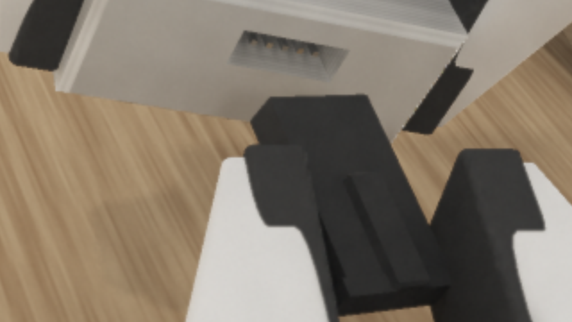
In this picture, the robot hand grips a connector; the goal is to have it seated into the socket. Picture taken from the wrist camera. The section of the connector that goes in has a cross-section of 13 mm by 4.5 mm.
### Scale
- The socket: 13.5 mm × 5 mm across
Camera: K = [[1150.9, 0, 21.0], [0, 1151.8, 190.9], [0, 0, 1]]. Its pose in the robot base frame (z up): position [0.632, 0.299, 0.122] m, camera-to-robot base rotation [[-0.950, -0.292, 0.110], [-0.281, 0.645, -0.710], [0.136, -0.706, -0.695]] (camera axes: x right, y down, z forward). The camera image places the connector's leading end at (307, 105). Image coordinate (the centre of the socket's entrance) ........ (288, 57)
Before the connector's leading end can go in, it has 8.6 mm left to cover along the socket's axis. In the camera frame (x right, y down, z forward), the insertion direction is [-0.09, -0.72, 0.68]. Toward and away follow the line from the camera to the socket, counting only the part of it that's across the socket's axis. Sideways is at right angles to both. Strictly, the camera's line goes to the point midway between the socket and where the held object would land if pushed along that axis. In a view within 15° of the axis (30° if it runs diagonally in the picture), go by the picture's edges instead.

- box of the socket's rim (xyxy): [226, 30, 350, 82]
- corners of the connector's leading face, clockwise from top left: (268, 95), (366, 92), (344, 115), (248, 119)
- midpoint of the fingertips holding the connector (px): (362, 202)
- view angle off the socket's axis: 44 degrees
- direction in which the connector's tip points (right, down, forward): [-0.25, -0.85, 0.46]
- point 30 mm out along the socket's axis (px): (364, 255)
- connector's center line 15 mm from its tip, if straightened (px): (346, 206)
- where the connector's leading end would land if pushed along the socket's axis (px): (288, 55)
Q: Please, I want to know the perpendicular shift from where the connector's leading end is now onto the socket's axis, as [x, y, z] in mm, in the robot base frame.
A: [0.0, 0.0, -0.2]
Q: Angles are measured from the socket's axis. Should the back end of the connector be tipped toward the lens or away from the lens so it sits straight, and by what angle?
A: Toward the lens, 17°
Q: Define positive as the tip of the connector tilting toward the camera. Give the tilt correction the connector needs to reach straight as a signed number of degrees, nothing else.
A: -17
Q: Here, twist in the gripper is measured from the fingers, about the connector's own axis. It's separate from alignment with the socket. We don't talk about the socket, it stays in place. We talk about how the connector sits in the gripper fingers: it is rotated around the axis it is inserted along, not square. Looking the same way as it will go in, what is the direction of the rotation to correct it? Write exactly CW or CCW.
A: CCW
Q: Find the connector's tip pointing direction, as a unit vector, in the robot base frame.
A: [0.54, -0.80, 0.25]
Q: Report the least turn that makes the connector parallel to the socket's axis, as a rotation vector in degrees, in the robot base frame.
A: [12, 5, -12]
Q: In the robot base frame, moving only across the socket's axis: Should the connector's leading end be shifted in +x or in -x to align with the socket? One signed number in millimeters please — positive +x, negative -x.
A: 0
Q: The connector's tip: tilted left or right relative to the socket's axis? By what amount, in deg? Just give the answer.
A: 3 degrees left
